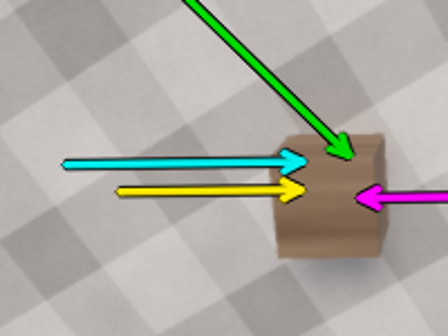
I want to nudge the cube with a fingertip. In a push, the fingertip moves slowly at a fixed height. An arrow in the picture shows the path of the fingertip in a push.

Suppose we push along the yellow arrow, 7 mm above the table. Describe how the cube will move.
It slides along with almost no turn.

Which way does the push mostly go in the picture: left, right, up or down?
right

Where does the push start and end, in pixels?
From (120, 192) to (300, 189)
